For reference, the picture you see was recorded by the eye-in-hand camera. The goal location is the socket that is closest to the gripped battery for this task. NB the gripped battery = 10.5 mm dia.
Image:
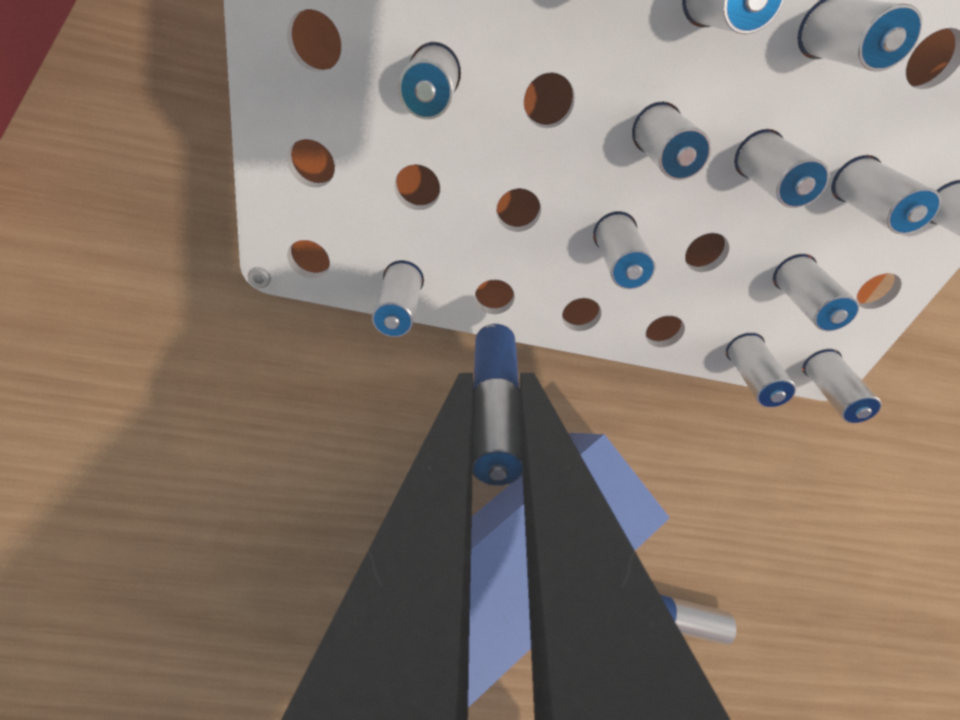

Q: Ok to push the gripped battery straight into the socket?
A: Yes. It's lined up and straight, so push it straight in.
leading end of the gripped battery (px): x=495, y=339
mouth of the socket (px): x=494, y=297
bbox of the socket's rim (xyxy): [474, 279, 514, 314]
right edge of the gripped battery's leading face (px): x=514, y=339
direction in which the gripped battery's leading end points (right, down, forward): [0.01, -0.60, 0.80]
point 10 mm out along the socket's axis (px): x=494, y=315
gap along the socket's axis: 21.4 mm
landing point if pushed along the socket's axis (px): x=494, y=297
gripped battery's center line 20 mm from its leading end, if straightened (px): x=496, y=389
